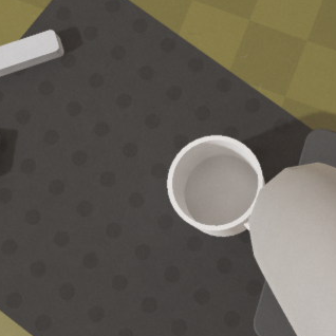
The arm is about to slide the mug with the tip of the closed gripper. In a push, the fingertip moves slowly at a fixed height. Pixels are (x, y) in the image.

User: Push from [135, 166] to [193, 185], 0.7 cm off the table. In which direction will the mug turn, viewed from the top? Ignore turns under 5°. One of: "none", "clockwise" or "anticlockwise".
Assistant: none
